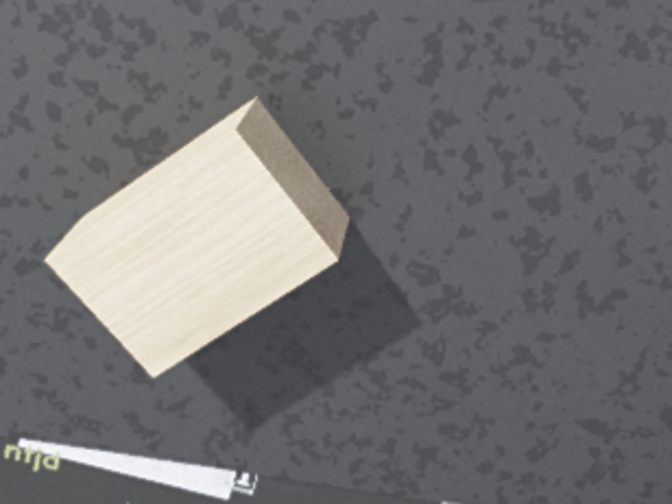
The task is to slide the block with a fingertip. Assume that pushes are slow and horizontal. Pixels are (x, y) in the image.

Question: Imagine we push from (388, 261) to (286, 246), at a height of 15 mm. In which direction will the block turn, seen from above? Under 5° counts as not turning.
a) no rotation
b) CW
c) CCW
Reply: c
